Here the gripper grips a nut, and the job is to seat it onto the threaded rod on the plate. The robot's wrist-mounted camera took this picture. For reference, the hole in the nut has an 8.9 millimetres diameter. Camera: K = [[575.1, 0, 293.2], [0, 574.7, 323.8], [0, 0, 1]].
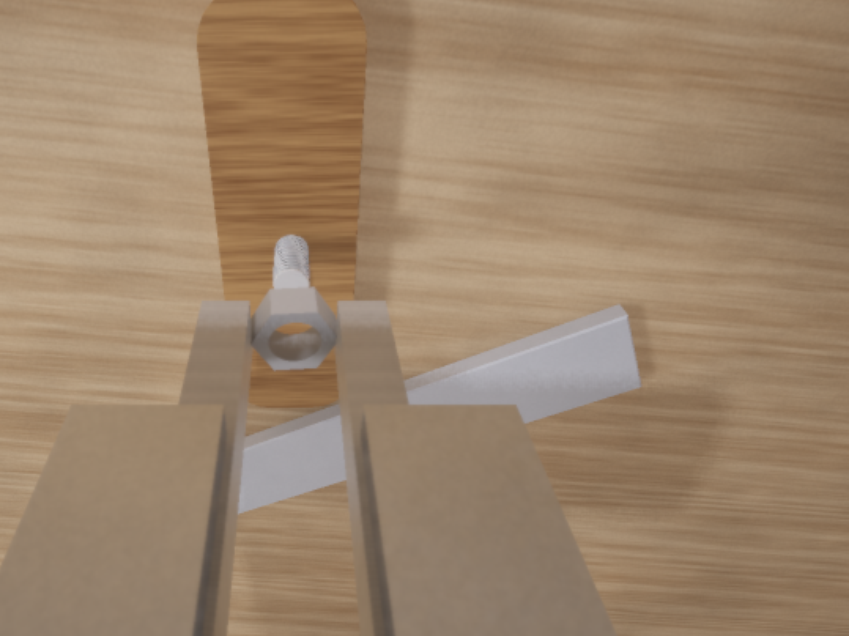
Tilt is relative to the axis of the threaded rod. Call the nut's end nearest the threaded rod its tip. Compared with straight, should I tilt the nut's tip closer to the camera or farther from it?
Farther from the camera.

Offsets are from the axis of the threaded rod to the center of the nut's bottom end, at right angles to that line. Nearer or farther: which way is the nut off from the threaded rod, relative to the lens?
Nearer
